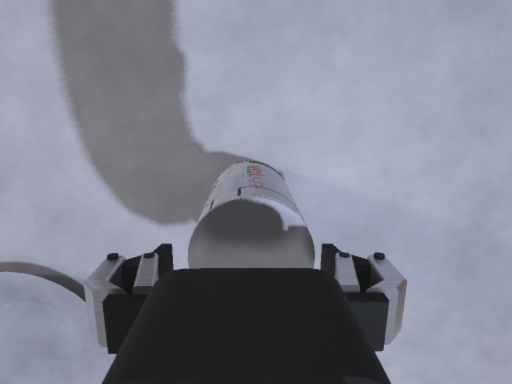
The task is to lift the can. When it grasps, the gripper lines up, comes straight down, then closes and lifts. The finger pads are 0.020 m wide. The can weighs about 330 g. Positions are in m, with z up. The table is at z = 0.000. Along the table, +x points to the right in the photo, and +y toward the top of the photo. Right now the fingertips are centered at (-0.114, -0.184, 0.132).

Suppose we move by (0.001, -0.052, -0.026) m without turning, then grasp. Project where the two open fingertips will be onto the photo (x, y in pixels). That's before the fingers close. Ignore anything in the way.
(189, 323) and (309, 322)

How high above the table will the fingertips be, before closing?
0.105 m

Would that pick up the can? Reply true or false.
false

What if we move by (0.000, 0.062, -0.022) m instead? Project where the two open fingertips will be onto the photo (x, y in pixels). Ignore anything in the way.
(175, 131) and (317, 132)

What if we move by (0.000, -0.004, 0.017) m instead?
(165, 288) and (328, 287)

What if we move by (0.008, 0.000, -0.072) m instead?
(206, 216) and (310, 216)

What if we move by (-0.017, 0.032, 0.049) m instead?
(82, 238) and (305, 238)

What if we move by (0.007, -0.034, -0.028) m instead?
(198, 293) and (319, 293)

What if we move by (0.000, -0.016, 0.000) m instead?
(175, 292) and (319, 292)

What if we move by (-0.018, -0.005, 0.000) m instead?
(135, 273) and (283, 272)

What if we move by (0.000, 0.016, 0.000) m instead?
(170, 230) and (321, 230)
